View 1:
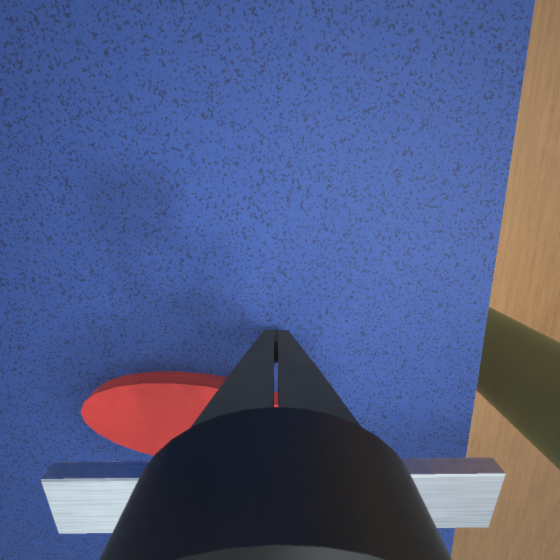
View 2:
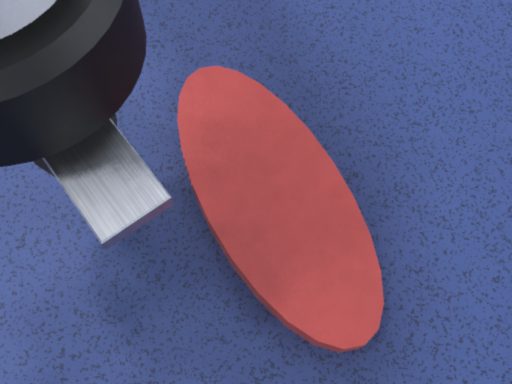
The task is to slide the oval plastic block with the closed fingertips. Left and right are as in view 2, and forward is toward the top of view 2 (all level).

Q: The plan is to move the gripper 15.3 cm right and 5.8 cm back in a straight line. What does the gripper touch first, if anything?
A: The oval plastic block
